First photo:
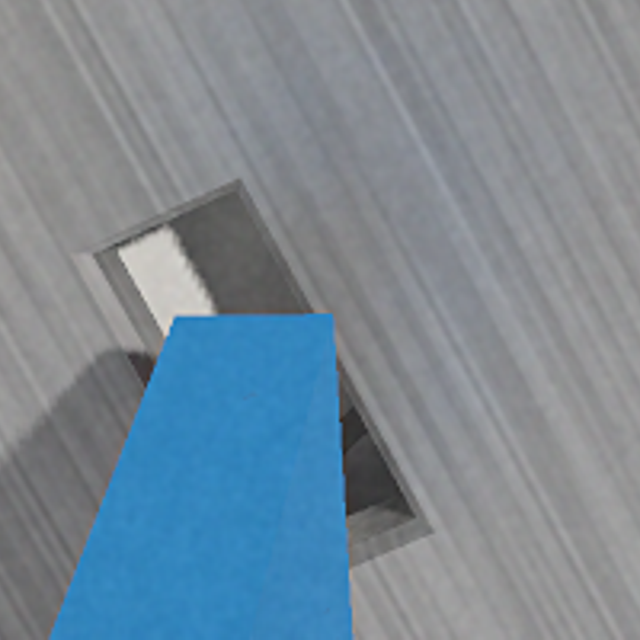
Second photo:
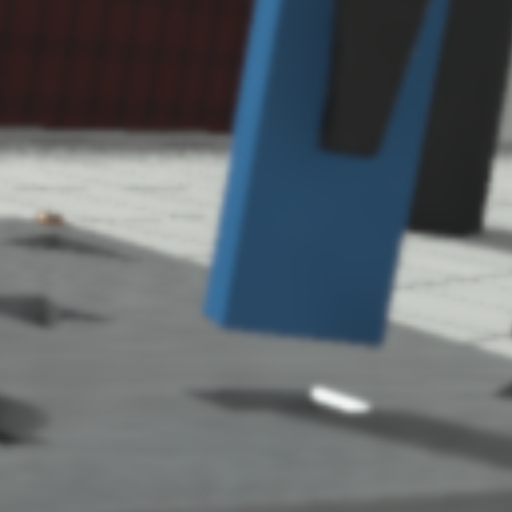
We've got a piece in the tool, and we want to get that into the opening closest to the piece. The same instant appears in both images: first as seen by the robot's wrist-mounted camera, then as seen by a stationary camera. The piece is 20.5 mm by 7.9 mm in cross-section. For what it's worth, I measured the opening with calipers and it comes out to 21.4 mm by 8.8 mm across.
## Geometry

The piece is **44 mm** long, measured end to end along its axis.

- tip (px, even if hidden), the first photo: [268, 495]
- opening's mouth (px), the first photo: [254, 394]
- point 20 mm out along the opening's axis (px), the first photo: [198, 613]
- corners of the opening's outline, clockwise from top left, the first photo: [89, 261], [234, 195], [415, 526], [273, 586]
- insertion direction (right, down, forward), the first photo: [0.05, -0.22, 0.98]
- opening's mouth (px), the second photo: [276, 399]
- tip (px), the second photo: [292, 332]
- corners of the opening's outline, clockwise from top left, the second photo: [185, 391], [314, 390], [364, 407], [235, 410]
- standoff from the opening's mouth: 8.0 mm
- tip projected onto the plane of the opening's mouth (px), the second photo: [281, 397]
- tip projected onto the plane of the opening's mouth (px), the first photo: [286, 415]

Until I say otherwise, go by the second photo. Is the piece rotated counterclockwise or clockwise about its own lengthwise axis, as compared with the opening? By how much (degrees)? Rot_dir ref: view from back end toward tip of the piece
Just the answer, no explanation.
clockwise, 24 deg

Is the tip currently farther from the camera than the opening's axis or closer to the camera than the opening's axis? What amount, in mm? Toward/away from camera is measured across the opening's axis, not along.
farther, 2.0 mm

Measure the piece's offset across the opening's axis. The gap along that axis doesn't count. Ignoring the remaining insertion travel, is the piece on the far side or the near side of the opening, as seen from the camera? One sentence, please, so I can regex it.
It is on the far side.

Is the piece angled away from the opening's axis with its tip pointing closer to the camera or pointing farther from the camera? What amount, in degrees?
farther, 1 deg

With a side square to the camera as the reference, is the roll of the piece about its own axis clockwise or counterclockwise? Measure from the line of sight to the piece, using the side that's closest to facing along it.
counterclockwise

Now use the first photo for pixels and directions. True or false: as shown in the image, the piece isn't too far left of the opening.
True

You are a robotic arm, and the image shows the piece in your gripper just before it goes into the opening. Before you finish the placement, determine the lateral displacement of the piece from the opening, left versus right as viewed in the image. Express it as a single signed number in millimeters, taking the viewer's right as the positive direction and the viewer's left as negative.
+1.9 mm
